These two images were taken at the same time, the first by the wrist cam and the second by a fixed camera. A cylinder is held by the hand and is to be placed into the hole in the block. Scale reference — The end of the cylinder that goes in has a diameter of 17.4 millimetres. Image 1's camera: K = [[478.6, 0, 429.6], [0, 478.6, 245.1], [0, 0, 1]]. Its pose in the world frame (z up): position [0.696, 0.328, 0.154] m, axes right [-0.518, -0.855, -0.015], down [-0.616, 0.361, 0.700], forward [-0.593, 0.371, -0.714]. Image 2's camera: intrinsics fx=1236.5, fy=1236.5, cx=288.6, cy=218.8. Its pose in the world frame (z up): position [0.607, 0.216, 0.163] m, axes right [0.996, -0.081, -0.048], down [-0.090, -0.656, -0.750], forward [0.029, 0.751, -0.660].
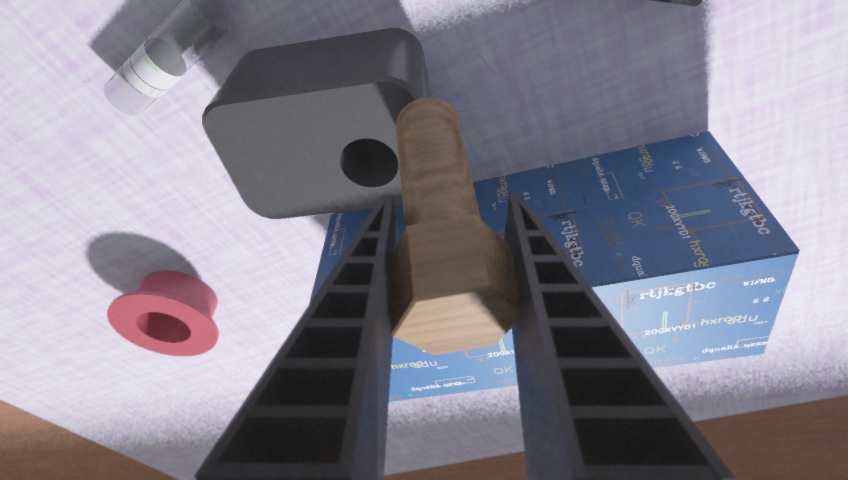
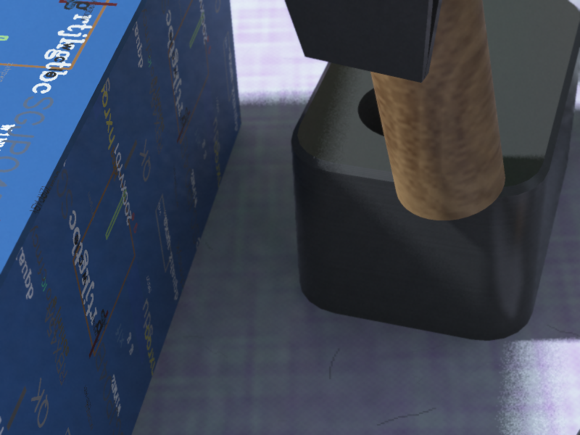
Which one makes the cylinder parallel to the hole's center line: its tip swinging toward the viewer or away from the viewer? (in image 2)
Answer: toward
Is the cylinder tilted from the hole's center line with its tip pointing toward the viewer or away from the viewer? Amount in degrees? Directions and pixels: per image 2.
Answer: away, 3.8 degrees
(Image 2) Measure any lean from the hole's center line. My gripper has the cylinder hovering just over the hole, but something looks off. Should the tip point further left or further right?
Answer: Further left.
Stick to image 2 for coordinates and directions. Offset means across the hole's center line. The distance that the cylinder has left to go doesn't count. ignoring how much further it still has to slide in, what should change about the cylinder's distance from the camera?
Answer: make it farther
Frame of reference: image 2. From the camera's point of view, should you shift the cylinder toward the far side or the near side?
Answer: The far side
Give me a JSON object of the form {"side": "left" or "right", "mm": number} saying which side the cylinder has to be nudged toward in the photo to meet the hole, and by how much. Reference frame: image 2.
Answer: {"side": "left", "mm": 7.2}
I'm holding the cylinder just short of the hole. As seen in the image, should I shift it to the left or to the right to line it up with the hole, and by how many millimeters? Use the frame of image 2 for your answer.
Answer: To the left, 7.2 mm
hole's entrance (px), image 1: (369, 163)
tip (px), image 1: (427, 124)
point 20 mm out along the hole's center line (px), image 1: (361, 206)
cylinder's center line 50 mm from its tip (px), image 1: (450, 272)
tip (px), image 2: (450, 181)
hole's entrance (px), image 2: (408, 109)
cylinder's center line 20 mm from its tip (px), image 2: (433, 84)
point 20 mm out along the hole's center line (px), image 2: (410, 9)
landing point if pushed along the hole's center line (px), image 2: (449, 189)
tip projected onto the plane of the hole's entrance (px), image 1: (427, 121)
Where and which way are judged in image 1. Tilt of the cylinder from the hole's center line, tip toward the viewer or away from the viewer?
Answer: toward
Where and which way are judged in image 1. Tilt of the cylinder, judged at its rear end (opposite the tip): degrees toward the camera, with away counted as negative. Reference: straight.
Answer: -6.2°
